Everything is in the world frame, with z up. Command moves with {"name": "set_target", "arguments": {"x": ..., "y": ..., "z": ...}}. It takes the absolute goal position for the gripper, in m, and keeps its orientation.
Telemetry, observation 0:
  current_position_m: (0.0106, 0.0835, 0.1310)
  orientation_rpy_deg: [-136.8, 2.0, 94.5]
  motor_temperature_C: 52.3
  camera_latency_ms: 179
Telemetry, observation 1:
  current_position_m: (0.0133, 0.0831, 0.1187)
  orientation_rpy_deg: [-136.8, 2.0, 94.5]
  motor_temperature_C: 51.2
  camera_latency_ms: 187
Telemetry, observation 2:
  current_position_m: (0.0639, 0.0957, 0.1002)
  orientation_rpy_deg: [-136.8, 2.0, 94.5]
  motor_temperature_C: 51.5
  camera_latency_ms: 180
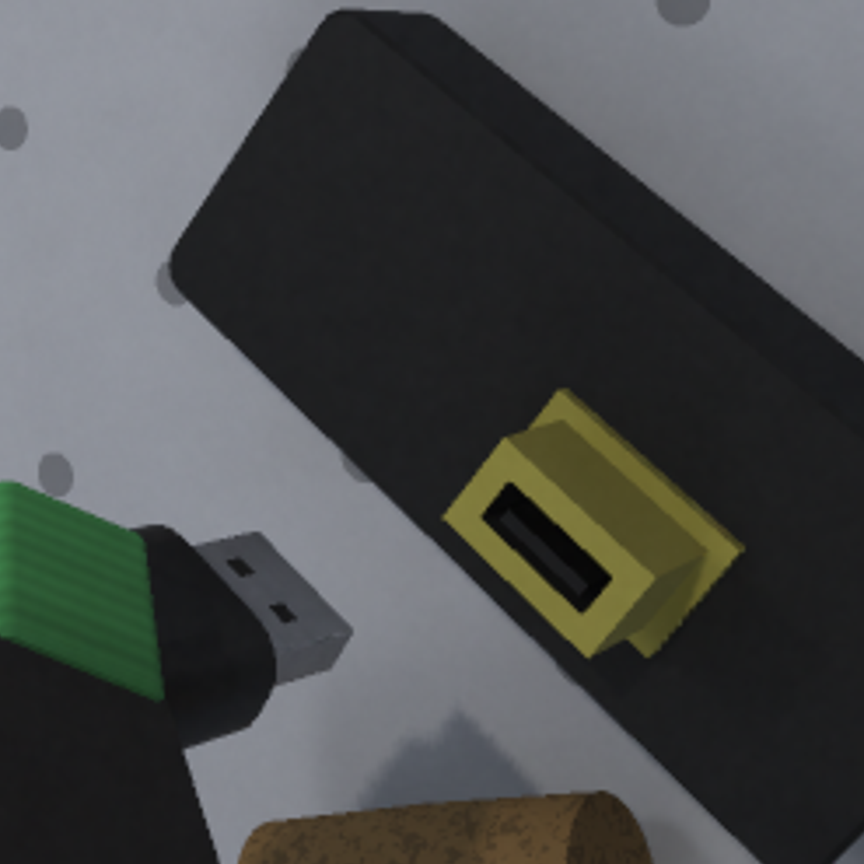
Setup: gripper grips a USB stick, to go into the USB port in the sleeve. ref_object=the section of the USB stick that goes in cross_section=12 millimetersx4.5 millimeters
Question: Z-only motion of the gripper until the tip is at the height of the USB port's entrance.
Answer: {"name": "set_target", "arguments": {"x": 0.0639, "y": 0.0957, "z": 0.0718}}

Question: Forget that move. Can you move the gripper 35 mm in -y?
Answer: {"name": "set_target", "arguments": {"x": 0.0639, "y": 0.0607, "z": 0.1002}}
